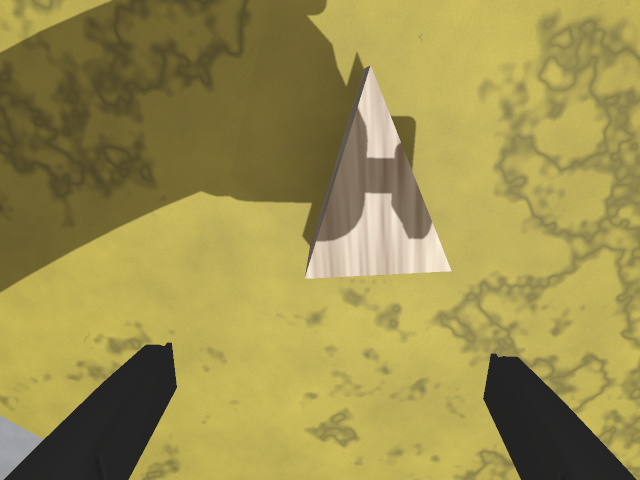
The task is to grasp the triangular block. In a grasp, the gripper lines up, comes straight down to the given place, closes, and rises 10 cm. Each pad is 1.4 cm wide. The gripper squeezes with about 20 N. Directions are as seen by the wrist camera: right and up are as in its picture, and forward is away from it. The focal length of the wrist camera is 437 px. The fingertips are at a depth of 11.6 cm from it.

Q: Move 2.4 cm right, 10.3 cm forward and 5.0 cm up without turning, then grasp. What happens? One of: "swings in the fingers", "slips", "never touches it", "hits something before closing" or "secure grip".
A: secure grip

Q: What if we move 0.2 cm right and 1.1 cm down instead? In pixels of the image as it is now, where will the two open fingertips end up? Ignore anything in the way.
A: (181, 406) and (493, 417)

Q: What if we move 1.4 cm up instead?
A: (176, 311) and (487, 321)

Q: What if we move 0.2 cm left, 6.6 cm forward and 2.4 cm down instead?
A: (222, 377) and (421, 384)

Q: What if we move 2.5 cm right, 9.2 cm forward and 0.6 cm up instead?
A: (289, 298) and (464, 303)

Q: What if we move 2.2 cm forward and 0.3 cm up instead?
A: (197, 335) and (459, 343)
